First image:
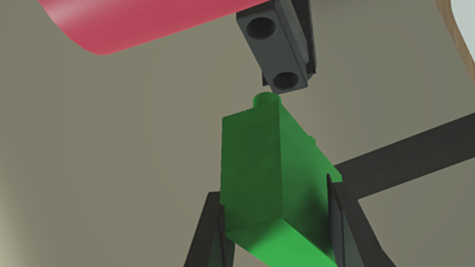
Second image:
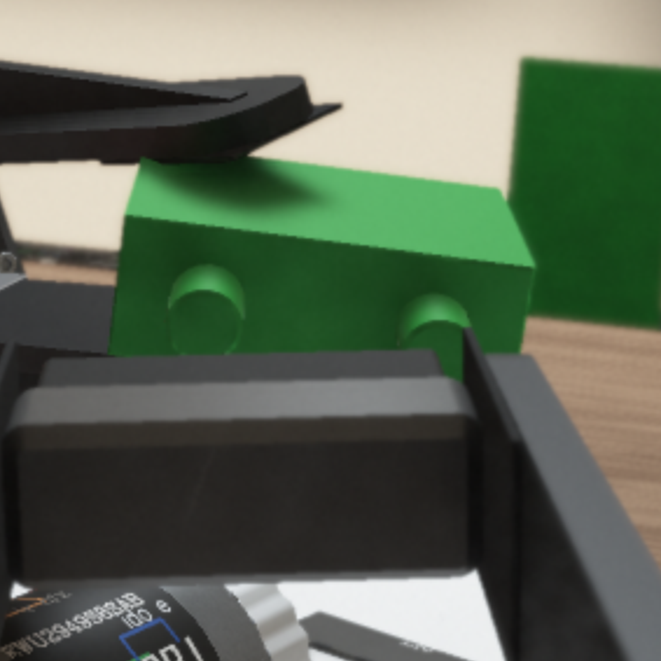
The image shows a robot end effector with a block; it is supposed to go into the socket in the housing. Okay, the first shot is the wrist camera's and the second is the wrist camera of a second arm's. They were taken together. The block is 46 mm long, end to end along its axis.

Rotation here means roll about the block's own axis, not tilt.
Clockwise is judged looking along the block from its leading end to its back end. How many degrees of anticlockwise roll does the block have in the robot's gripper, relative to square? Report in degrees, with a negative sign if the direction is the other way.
-24
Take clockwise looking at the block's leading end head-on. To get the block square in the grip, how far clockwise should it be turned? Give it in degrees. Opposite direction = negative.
-24
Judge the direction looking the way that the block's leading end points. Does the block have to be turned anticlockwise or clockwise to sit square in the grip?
clockwise
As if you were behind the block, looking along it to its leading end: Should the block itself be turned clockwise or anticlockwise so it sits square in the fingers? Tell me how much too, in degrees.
24 degrees clockwise
